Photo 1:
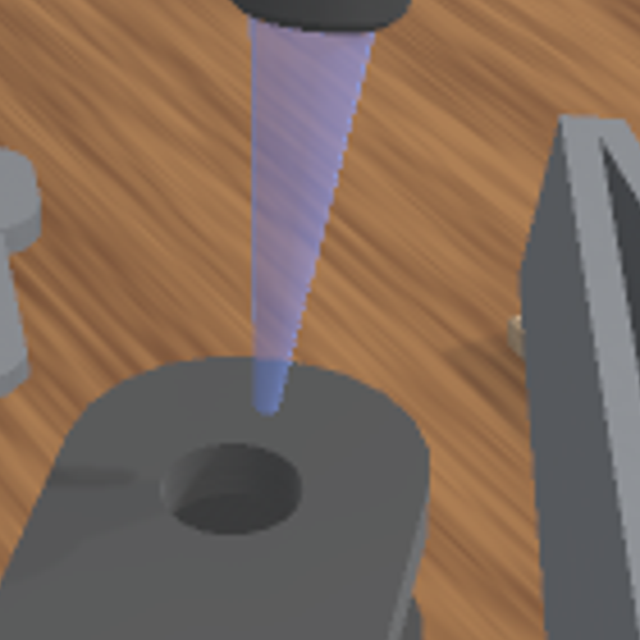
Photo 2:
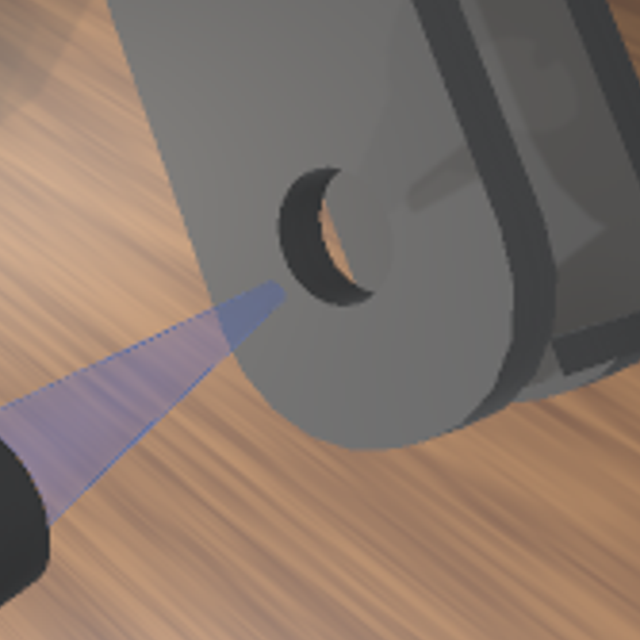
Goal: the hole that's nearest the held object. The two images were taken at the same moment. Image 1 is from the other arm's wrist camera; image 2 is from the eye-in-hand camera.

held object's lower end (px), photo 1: [265, 408]
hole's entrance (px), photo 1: [231, 488]
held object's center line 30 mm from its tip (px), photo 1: [307, 62]
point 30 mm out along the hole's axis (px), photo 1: [226, 186]
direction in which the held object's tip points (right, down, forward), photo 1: [-0.10, 0.93, 0.36]
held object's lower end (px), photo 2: [275, 292]
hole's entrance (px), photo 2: [333, 237]
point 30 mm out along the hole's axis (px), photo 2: [69, 302]
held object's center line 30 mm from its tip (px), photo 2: [26, 462]
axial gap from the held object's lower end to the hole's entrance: 6.4 mm
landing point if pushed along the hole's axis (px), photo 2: [327, 278]
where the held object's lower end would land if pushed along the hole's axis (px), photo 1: [265, 469]

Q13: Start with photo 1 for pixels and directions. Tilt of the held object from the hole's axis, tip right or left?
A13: left

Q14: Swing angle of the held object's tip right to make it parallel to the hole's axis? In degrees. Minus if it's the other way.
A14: 7

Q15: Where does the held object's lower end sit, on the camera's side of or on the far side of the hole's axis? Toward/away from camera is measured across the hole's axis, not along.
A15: far side

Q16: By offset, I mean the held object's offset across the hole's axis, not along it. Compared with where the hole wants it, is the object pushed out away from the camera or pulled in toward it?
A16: Pushed out

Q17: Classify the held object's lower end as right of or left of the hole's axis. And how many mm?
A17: right, 2.9 mm

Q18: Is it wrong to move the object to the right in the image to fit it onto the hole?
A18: Yes

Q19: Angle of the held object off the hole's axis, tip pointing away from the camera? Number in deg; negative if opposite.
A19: -13

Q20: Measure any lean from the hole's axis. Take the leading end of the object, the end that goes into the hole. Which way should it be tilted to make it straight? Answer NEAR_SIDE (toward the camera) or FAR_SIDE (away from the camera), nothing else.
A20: FAR_SIDE

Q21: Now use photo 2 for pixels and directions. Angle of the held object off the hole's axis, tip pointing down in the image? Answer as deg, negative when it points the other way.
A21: -15

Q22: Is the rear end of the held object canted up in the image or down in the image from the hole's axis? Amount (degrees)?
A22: down, 15°

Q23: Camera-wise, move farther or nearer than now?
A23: Nearer
